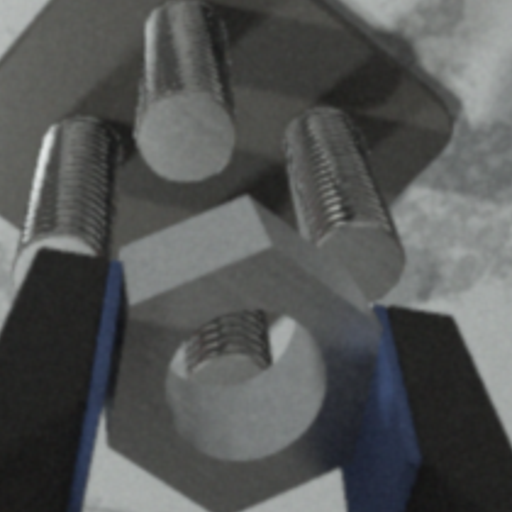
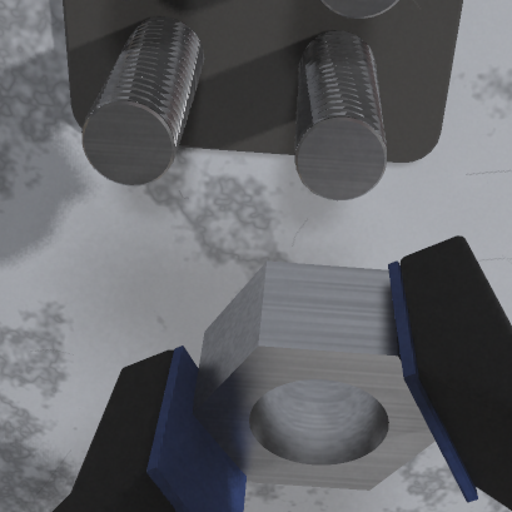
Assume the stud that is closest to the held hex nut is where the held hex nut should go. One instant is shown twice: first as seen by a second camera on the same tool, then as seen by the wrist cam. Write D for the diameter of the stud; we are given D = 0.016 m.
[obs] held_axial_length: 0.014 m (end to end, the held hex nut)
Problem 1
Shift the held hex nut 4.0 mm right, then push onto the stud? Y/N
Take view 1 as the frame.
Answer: No. That move goes the wrong way. Tilt the held hex nut's rear end 7° left and 7° away from the camera, pivoting on its leading end. Move the held hex nut 4.0 mm left. Then guide it straight on.
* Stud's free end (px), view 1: [186, 138]
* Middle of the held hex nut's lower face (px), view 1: [224, 319]
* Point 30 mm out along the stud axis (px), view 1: [188, 244]
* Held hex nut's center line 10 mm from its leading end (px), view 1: [240, 366]
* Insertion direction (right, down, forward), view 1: [-0.03, -0.30, 0.95]
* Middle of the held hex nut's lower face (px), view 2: [321, 338]
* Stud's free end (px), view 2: [341, 161]
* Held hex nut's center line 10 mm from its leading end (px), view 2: [319, 400]
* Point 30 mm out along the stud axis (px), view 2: [344, 256]
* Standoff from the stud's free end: 45.8 mm
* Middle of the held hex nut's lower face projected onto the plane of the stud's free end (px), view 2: [321, 173]
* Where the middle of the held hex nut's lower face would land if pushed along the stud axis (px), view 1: [212, 137]
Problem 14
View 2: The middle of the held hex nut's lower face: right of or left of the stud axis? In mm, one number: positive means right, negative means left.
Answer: -3.3
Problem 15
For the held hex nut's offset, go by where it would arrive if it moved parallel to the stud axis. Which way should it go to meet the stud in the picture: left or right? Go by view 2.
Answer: Right
